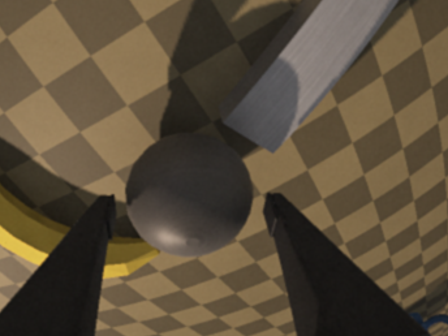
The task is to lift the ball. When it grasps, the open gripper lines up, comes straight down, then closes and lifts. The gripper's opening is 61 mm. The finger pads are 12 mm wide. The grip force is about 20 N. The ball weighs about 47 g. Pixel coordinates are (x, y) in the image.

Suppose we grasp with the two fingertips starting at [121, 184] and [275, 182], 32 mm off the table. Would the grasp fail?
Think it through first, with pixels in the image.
Way in: clear.
The fingers overlap it by 20 mm from their tips.
Width at the pads: 50 mm
Once gripped, the pads press on it about 20° from head-on.
Weight: about 47 g
Center of mass: [189, 194], 10 mm horizontally from the middle of where it's gripped
The pads can hold that.
Answer: No.
